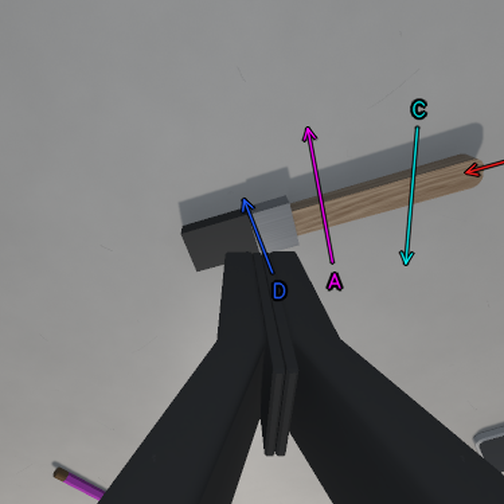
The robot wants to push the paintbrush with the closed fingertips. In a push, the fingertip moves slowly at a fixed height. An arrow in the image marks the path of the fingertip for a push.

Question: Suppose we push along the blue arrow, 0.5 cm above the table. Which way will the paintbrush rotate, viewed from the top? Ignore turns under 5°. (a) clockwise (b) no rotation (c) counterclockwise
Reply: a
